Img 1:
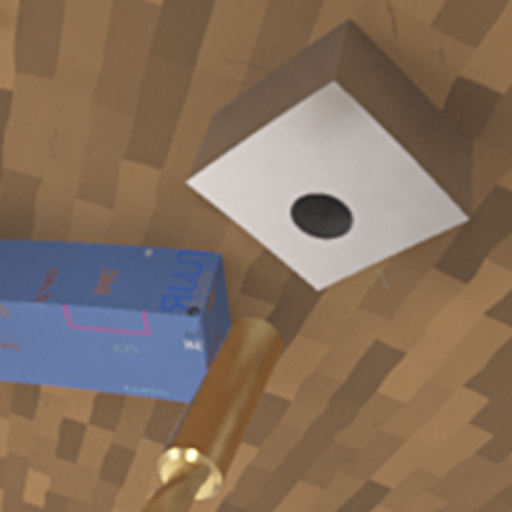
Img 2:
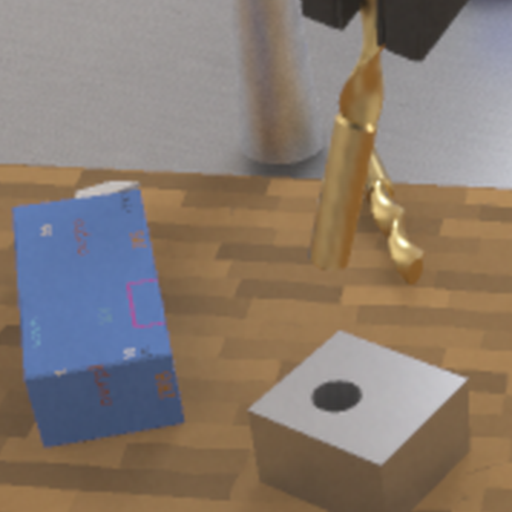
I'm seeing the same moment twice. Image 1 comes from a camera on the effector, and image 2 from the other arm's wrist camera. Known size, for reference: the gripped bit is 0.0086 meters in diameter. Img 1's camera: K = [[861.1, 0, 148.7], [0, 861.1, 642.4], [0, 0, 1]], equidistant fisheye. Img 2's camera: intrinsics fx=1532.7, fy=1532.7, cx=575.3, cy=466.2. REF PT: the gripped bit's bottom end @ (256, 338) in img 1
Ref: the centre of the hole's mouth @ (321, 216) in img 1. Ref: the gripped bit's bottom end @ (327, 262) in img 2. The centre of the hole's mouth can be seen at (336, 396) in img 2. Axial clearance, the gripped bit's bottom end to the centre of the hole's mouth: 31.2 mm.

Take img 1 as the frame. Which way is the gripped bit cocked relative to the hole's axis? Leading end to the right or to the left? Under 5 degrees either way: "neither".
right

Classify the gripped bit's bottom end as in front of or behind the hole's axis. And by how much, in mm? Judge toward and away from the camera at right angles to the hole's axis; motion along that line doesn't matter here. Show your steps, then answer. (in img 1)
Img 1: leading end at (256, 338), hole at (321, 216)
Img 2: leading end at (327, 262), hole at (336, 396)
Let g be the gap along the axis, d the offset away from img 1's camera, and s the offset to the right in img 1
s ≈ -5.4 mm
In img 1 it looks 20.5 mm out along the axis: 0.68 g + 0.74 d + 0.02 s = 20.5
In img 2 it looks 1.1 mm across the axis (right is positive): -1.0 d - 0.07 s = 1.1
Solving: g = 31.1 mm, d = -0.7 mm
Answer: 0.7 mm in front

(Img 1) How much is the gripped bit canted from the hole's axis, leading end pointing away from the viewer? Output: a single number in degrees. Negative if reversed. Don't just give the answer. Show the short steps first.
If it were straight, the gripped bit would be seen about 52° from end-on
It's seen about 37° from end-on
Its rear end leans 52 - 37 = 15° toward the viewer, so its leading end points away from the viewer
Answer: 15

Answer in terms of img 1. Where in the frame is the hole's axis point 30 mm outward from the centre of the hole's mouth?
(291, 344)

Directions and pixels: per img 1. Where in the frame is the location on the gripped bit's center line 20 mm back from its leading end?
(217, 417)

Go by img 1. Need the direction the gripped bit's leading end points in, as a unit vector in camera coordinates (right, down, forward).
[0.35, -0.77, 0.53]

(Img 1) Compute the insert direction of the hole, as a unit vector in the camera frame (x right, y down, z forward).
[0.26, -0.92, 0.29]

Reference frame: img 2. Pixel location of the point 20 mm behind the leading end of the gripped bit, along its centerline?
(345, 176)

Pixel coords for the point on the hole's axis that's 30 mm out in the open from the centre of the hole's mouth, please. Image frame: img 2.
(324, 282)

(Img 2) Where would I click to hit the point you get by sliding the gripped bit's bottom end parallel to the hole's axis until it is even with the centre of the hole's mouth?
(340, 380)

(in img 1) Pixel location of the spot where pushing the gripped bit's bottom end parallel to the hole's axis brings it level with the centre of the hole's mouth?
(291, 205)

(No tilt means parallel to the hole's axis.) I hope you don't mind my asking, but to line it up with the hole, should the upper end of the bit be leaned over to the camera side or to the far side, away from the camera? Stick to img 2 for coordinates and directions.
Camera side

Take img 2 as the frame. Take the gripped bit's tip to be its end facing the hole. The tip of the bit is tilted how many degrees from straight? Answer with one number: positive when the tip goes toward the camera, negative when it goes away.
+5°
